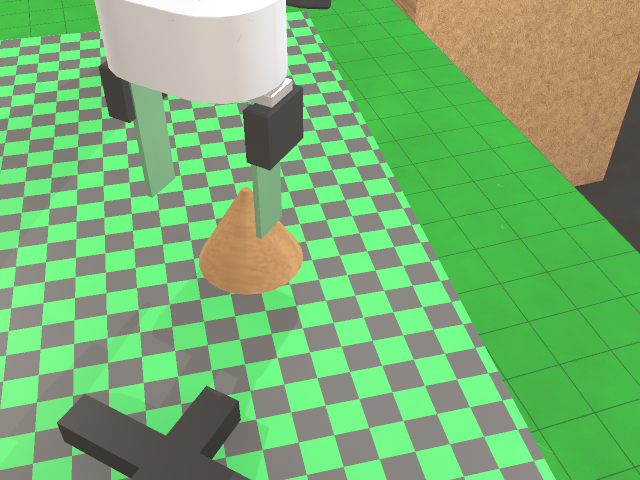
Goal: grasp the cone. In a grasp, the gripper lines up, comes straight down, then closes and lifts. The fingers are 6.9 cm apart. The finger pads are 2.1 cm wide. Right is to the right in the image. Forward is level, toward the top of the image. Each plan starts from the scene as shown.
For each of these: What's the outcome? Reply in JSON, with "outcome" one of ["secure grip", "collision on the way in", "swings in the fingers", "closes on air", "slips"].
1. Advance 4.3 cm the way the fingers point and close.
{"outcome": "slips"}
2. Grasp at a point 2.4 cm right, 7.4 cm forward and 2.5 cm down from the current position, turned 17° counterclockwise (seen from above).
{"outcome": "closes on air"}
